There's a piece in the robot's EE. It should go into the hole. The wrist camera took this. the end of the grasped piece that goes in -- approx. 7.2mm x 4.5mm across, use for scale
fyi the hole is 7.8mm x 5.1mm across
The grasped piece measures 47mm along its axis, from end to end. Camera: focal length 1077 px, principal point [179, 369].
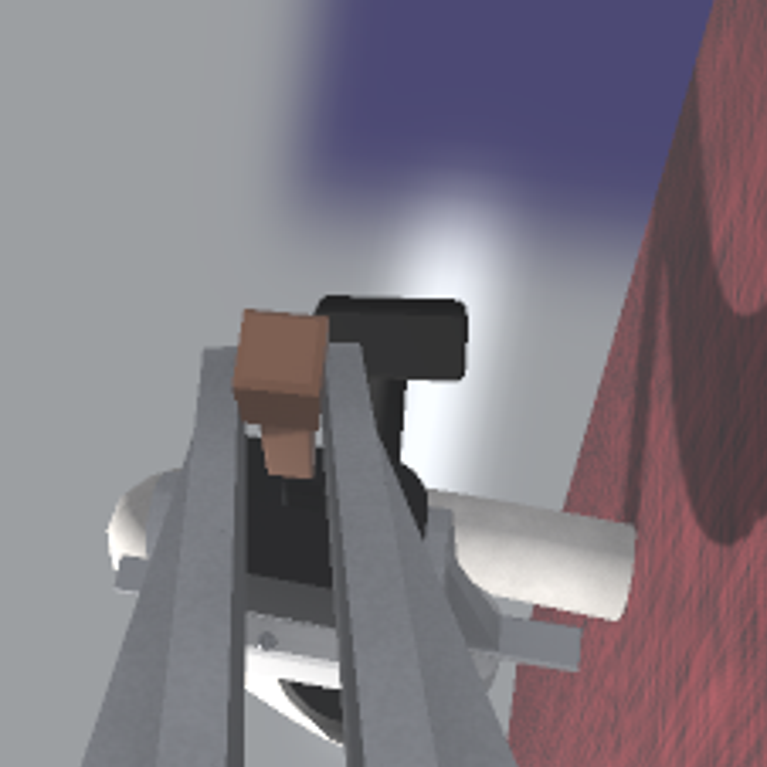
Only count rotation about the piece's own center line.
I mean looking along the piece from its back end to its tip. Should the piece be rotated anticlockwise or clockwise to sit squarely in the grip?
Anticlockwise
